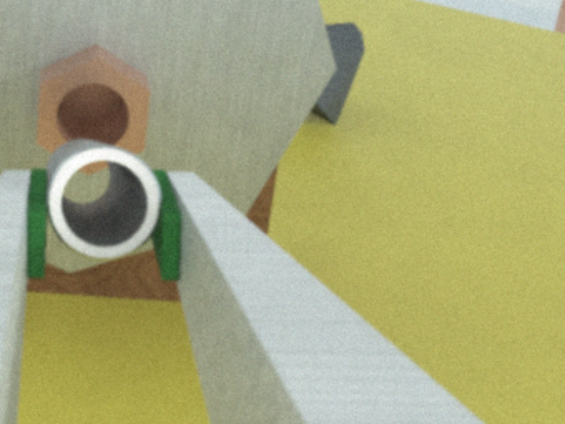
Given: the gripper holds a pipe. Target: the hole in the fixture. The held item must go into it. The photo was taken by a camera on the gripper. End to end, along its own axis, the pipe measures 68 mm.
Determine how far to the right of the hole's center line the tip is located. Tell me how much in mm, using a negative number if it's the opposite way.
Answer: -3.1
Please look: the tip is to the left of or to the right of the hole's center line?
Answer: left
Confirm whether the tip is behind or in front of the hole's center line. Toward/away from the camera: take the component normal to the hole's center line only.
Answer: behind
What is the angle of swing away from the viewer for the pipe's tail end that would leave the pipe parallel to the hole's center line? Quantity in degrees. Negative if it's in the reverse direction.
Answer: 21
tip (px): (82, 175)
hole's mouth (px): (92, 117)
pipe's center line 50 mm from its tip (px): (96, 193)
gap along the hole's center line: 24.4 mm
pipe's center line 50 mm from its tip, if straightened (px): (87, 305)
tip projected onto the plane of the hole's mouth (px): (80, 133)
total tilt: 21 degrees
